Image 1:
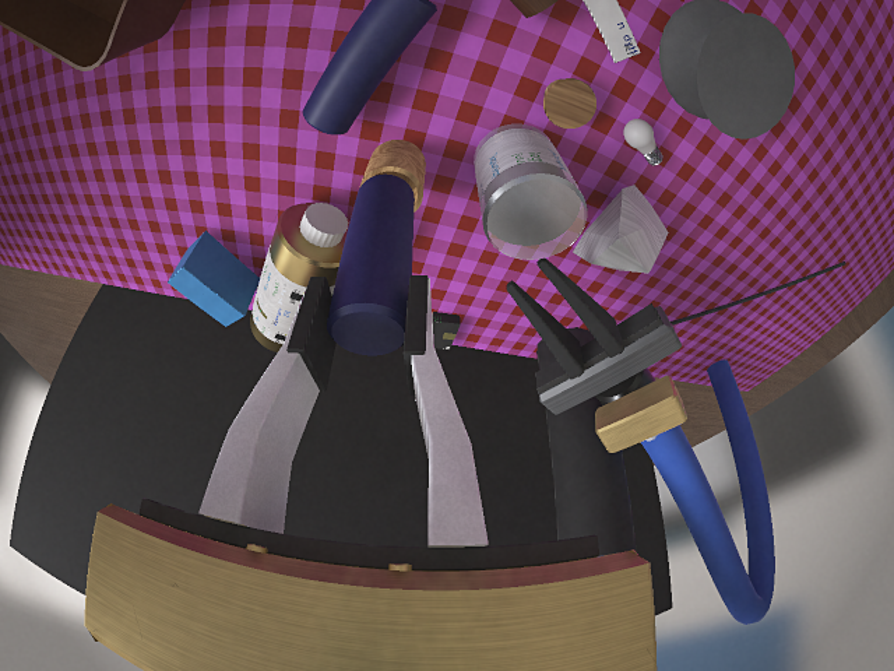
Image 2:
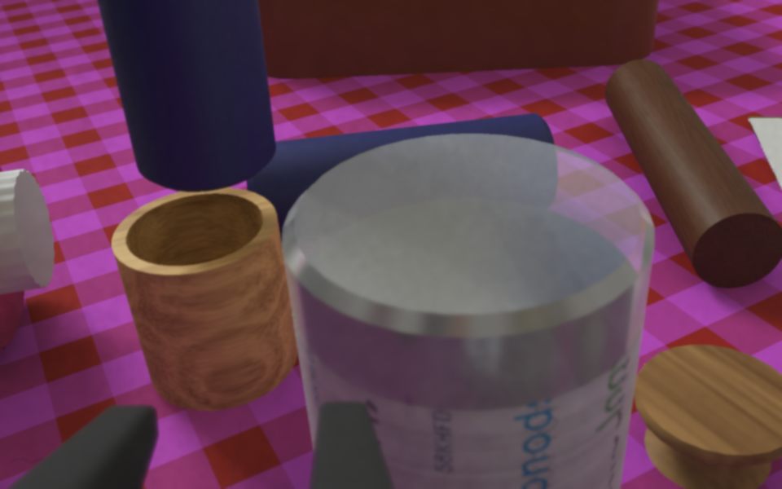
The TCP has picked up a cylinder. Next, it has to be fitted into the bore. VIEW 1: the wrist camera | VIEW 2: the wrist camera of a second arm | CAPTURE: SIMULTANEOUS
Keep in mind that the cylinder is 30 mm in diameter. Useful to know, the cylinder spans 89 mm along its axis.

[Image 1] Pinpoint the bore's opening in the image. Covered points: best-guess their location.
(390, 194)

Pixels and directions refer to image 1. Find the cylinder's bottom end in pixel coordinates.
(386, 197)

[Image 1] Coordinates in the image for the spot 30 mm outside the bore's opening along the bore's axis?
(384, 225)

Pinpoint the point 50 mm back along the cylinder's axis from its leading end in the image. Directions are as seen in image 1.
(376, 260)

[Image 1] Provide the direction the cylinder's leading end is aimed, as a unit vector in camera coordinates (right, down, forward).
[-0.05, -0.81, 0.58]

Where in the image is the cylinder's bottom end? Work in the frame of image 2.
(208, 161)

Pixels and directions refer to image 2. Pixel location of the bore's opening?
(195, 227)

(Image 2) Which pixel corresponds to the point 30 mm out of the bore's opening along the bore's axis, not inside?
(167, 102)

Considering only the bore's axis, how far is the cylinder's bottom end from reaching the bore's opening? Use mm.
13.6 mm

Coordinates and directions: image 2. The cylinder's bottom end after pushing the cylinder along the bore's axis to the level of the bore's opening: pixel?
(219, 214)

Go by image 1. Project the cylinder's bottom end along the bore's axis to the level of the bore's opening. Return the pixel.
(389, 184)

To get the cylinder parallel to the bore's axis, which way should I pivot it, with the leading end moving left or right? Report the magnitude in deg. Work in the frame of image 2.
Right, 1 degree

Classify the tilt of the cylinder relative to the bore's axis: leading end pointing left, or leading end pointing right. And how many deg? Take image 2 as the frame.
Left, 1 degree

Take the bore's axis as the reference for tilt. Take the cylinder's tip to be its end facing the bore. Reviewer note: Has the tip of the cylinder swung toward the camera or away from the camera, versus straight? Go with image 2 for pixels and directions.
The tip has swung 2° away from the camera.

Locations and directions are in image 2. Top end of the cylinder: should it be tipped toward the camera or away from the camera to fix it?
away

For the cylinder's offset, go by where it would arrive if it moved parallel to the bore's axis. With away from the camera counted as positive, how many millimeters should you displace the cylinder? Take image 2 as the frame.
-3.5 mm

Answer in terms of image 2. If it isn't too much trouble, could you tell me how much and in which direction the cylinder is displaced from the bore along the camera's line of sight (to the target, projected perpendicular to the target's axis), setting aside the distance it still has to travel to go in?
3.5 mm away from the camera
